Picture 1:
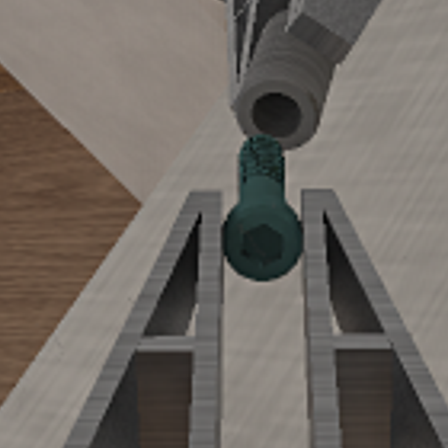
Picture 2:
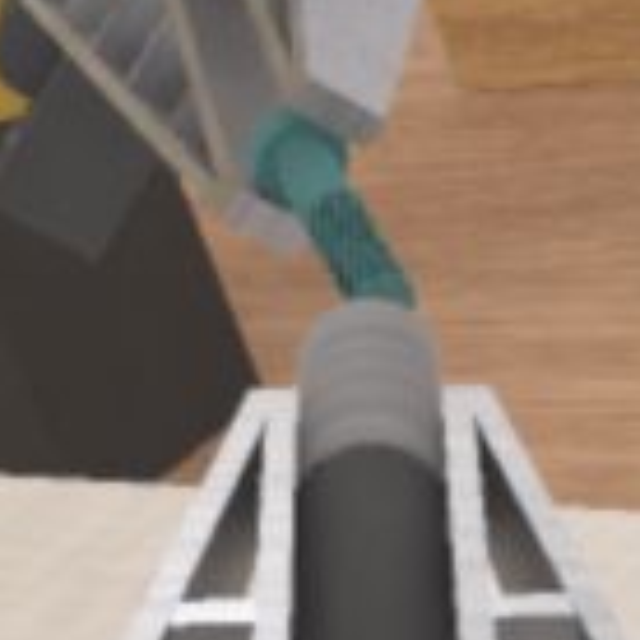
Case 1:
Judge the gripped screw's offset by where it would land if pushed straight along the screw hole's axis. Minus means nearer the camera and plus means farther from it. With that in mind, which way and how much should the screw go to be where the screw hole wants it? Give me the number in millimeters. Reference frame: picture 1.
-1.0 mm

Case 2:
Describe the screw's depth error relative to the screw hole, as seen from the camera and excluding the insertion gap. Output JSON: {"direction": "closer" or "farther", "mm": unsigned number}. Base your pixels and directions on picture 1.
{"direction": "farther", "mm": 1.0}

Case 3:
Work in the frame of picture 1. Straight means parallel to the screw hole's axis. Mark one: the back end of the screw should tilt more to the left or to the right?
left

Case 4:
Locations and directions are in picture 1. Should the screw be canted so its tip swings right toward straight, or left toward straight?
Right

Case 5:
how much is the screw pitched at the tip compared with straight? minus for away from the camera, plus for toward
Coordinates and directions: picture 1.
-14°

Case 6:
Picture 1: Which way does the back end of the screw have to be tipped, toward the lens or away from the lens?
Away from the lens
